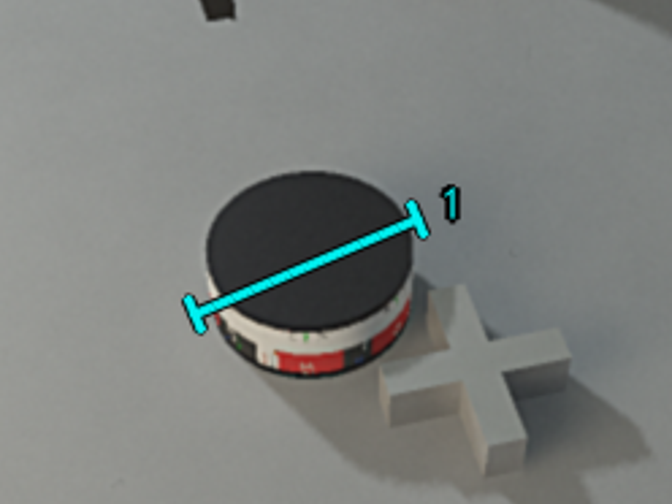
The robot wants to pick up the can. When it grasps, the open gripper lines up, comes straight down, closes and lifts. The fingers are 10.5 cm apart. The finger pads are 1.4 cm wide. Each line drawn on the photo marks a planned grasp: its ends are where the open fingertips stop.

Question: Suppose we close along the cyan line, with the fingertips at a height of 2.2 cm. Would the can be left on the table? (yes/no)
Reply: no
